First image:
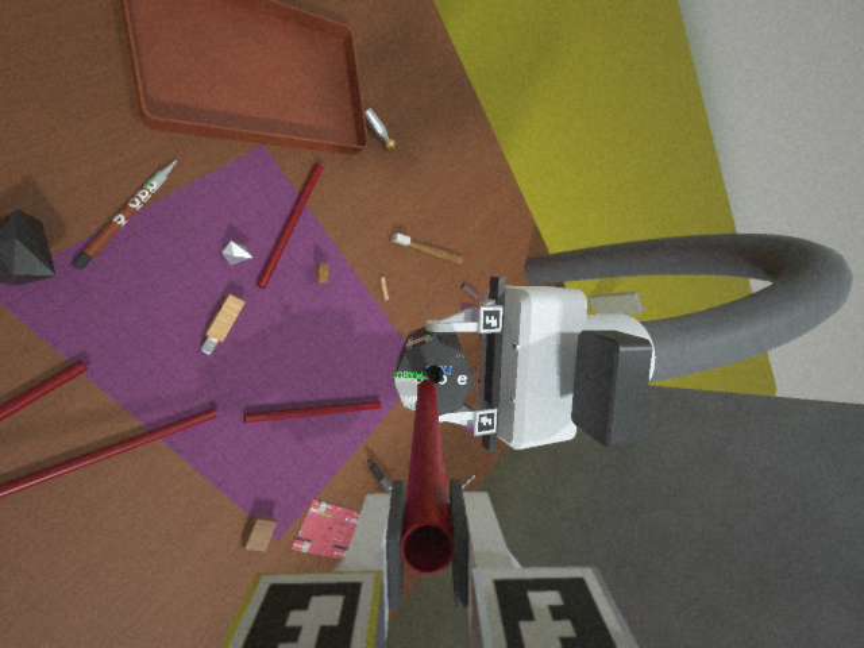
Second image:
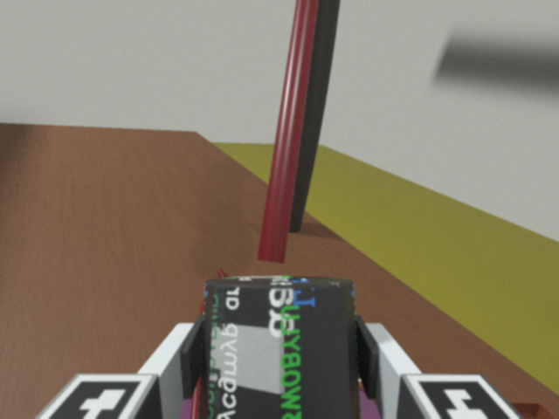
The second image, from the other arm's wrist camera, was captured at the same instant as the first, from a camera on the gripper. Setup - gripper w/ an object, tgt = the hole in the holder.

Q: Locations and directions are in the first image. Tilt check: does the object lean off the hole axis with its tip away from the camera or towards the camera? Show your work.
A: If it were straight, the object would be seen about 18° from end-on
It's seen about 10° from end-on
Its tail end leans 18 - 10 = 8° towards the camera, so its tip points away from the camera
Answer: Away

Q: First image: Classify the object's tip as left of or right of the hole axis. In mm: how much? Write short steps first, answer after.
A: Tip at (426, 387), hole at (434, 374)
Gap along the axis ≈ 5.6 mm
Pushed straight in, it lands at (426, 384)
Its miss has a component of 7.9 px left
Scale that way ≈ 1.71 px/mm
Offset = 7.9 / 1.71 = 4.6 mm
Answer: 4.6 mm left

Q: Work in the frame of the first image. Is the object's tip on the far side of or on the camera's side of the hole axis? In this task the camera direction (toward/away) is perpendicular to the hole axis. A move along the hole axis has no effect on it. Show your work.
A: The first image: tip at (426, 387), hole at (434, 374)
The second image: tip at (270, 261), hole at (289, 279)
Let g be the gap along the axis, d the offset away from the first image's camera, and s the offset to the right in the first image
s ≈ -4.7 mm
In the first image it looks 7.2 mm out along the axis: 0.28 g + 0.96 d + 0.03 s = 7.2
In the second image it looks 5.9 mm out along the axis: 1.0 g - 0.01 d - 0.06 s = 5.9
Solving: g = 5.7 mm, d = 6.0 mm
Answer: Far side
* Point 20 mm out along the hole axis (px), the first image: (434, 385)
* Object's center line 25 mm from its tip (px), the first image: (426, 396)
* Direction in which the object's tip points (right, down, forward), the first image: [-0.01, -0.02, 1.00]
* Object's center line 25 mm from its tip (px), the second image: (280, 192)
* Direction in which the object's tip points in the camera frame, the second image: [-0.14, 0.97, -0.20]
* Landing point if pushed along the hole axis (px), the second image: (270, 278)

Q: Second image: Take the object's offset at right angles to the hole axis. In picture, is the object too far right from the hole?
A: No

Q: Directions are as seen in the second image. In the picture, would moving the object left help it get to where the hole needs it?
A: No
